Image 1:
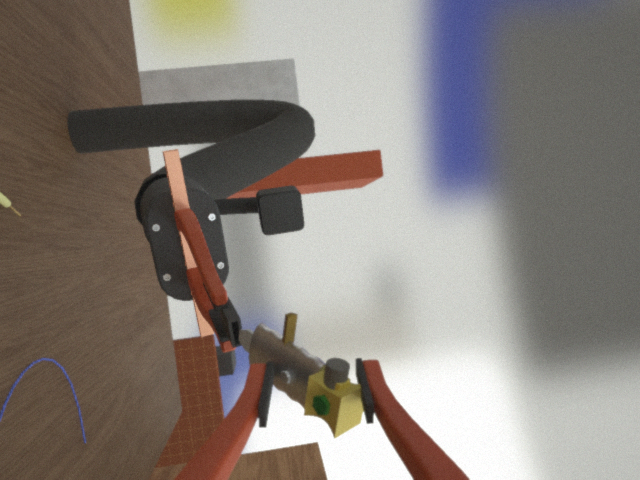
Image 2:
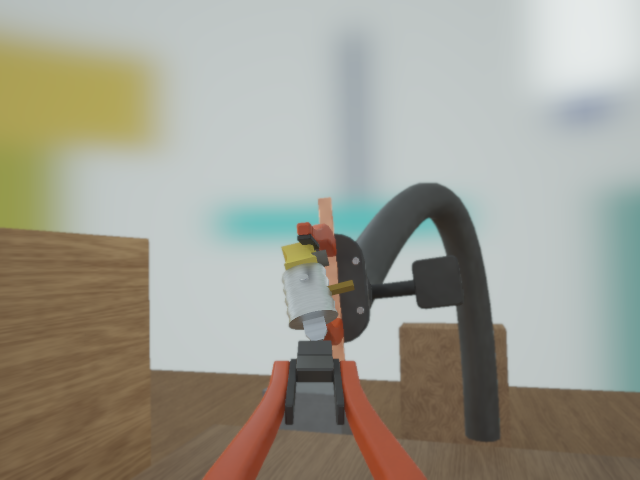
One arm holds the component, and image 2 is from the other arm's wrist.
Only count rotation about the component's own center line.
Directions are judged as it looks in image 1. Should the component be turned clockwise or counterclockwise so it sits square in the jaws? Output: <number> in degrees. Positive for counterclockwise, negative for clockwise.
13
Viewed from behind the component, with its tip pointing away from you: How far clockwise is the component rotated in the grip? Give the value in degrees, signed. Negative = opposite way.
13
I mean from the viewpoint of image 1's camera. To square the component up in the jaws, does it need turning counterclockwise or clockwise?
Counterclockwise
